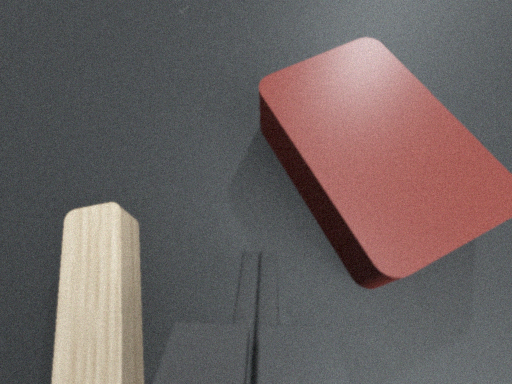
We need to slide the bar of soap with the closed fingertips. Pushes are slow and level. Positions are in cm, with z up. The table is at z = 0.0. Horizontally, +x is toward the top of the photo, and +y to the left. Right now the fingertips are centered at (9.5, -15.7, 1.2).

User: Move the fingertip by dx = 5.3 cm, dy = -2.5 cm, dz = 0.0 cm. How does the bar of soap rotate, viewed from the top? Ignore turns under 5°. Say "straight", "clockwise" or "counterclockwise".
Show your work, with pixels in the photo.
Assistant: The push goes from (260, 277) to (323, 136).
In the photo, it goes mostly up.
The center of mass is at (367, 153).
The push's line passes left of the center of mass.
Pushing up, left of the center of mass, turns it clockwise.
Answer: clockwise
